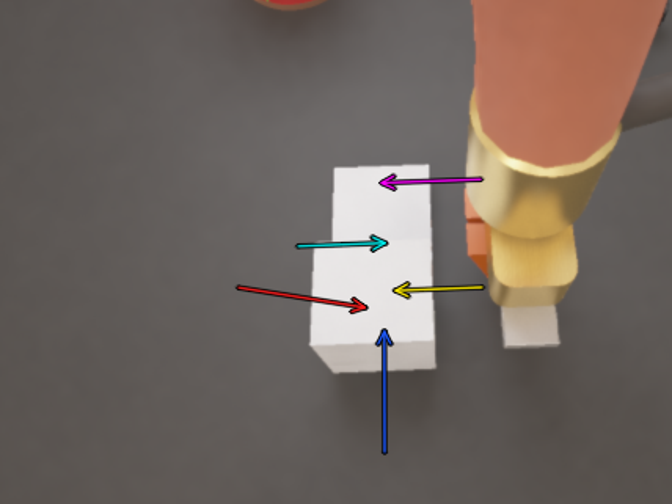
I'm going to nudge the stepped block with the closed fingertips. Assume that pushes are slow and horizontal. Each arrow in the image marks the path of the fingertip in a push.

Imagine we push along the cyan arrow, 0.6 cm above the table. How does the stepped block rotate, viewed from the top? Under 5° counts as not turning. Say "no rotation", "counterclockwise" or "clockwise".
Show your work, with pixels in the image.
The push goes from [297, 246] to [385, 242].
In the image, it goes mostly right.
The center of mass is at [380, 284]. Projected to the push's height, it's at [383, 296].
The push's line passes above the center of mass.
Pushing right, above the center of mass, turns it clockwise.
Answer: clockwise
